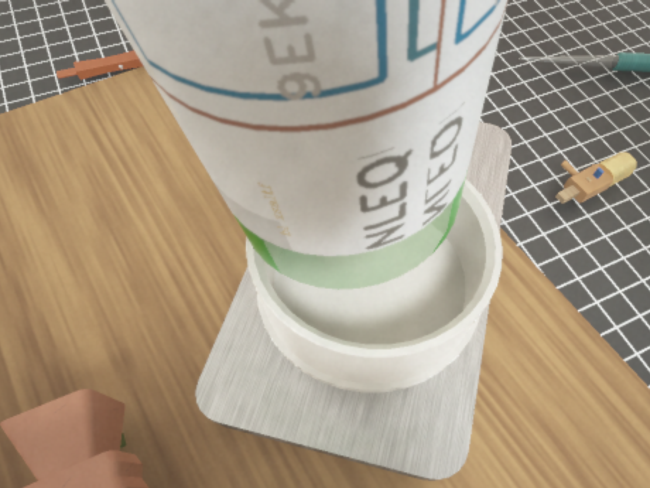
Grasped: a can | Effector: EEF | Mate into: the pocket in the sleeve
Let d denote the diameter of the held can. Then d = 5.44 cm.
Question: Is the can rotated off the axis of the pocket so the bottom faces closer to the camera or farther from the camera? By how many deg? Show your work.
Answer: Bottom at (349, 196)
30 mm back along its center line: (331, 82)
If it were straight, that would be at (350, 77)
The difference has a component of 5.3 px closer to the camera
At about 3.73 px/mm, that's 5.3 / 3.73 = 1.4 mm
Its top leans asin(1.4 / 30) = 3° that way, so its bottom points farther from the camera
Answer: Farther, 3°
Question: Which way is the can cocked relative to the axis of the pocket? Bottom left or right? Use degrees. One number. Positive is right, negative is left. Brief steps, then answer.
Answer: Bottom at (349, 196)
30 mm back along its center line: (331, 82)
If it were straight, that would be at (350, 77)
The difference has a component of 18.6 px left
At about 5.54 px/mm, that's 18.6 / 5.54 = 3.4 mm
Its top leans asin(3.4 / 30) = 7° that way, so its bottom points right
Answer: +7
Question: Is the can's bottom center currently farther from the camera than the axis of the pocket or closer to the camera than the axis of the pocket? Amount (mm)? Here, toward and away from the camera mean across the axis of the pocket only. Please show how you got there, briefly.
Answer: Bottom at (349, 196), pocket at (375, 236)
Gap along the axis ≈ 13.3 mm
Pushed straight in, it lands at (348, 230)
Its miss has a component of 4.7 px farther from the camera
Scale that way ≈ 2.91 px/mm
Offset = 4.7 / 2.91 = 1.6 mm
Answer: Farther, 1.6 mm
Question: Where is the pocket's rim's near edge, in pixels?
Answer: (370, 341)
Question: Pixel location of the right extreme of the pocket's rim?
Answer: (488, 243)
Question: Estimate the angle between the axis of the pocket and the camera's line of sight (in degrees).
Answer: 37°
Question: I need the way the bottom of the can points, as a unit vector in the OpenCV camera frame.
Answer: [0.08, 0.34, 0.94]
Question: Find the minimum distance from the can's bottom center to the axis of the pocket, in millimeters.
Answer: 7.8 mm
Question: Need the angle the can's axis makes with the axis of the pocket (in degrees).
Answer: 7°
